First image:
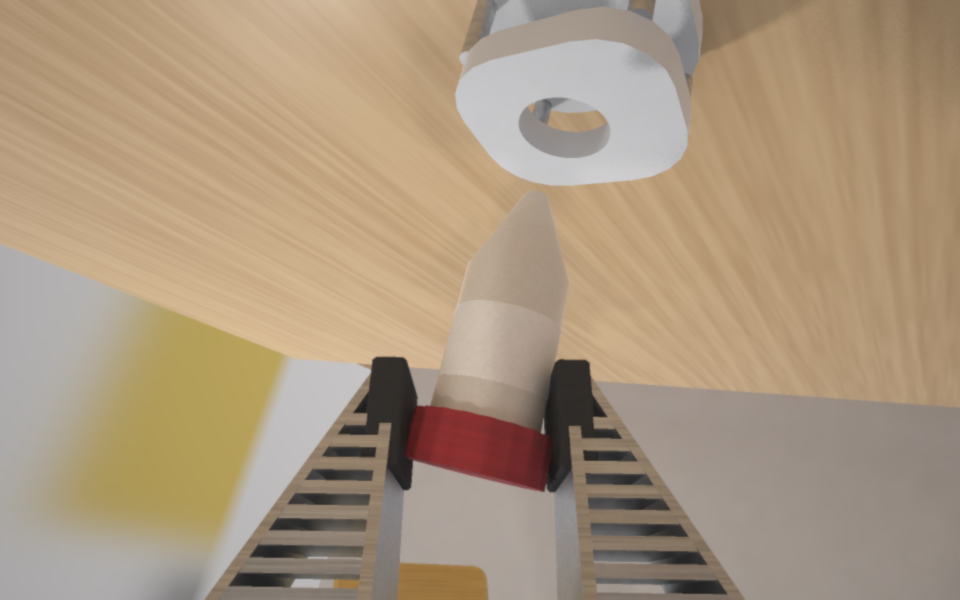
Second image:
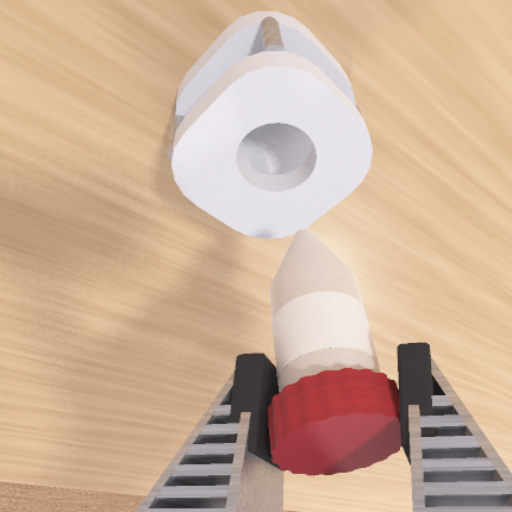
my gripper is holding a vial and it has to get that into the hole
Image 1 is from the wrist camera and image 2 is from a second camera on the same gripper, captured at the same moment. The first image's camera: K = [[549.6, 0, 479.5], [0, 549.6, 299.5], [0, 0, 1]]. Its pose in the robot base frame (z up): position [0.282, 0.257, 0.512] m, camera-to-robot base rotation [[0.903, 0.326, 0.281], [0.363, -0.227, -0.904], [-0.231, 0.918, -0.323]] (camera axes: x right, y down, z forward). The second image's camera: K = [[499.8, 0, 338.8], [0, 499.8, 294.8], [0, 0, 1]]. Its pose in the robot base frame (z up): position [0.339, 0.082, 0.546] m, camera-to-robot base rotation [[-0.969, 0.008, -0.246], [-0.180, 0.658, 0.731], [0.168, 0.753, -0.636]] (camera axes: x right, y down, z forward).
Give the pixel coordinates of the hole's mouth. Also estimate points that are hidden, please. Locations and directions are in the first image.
(563, 130)
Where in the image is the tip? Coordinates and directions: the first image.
(536, 197)
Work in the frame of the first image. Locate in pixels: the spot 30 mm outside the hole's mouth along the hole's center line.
(537, 245)
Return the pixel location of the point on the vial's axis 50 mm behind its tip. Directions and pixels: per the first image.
(479, 444)
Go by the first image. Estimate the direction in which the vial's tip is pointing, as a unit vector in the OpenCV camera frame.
[0.23, -0.92, 0.32]
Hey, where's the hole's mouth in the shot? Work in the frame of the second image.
(277, 159)
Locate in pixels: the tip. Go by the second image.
(303, 236)
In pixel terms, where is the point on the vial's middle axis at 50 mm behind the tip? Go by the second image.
(337, 420)
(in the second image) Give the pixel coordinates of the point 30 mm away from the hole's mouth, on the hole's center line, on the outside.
(288, 235)
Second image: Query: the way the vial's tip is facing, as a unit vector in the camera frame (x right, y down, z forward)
[-0.17, -0.75, 0.64]
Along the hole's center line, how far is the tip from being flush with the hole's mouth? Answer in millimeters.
23 mm
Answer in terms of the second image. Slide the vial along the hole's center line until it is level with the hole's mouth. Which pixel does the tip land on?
(293, 179)
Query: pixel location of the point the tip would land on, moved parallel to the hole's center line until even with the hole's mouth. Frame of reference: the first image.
(557, 105)
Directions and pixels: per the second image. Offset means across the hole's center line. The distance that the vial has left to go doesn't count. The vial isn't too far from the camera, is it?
Yes, it is.
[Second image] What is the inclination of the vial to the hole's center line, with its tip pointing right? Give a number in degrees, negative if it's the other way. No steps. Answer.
0.0
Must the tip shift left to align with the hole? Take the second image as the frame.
yes
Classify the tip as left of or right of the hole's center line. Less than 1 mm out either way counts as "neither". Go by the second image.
right
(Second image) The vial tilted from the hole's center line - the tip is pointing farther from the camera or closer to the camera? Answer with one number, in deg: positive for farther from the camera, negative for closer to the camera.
0.0
